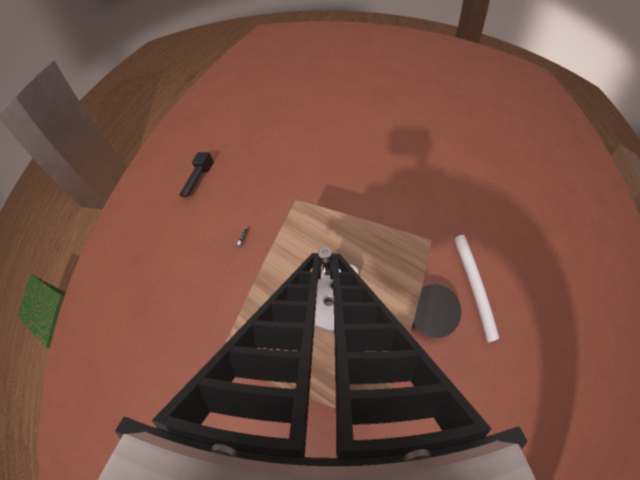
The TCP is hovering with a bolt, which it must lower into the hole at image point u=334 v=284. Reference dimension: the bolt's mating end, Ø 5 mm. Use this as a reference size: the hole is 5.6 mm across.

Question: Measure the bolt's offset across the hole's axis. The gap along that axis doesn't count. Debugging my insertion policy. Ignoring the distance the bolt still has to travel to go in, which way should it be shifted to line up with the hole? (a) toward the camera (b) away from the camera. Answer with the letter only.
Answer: a
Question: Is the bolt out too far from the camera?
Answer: Yes
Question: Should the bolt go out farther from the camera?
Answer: No
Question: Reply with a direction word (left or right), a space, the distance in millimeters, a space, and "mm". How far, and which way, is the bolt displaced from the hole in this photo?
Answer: left 4.3 mm
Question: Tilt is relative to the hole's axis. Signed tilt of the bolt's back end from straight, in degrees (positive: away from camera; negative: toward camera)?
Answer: +9°
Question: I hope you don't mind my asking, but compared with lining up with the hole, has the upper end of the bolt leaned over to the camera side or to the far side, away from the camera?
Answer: Far side
